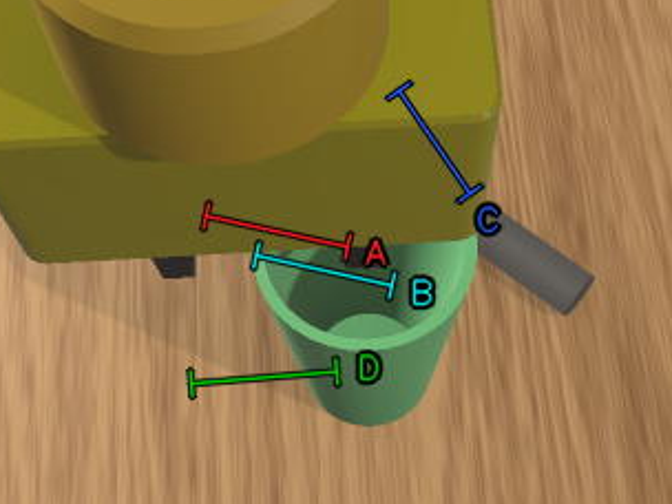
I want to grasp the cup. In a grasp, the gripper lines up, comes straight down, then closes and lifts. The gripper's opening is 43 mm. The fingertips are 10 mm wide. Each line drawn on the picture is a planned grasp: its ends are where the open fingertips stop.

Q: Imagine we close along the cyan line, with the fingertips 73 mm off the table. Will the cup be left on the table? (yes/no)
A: no
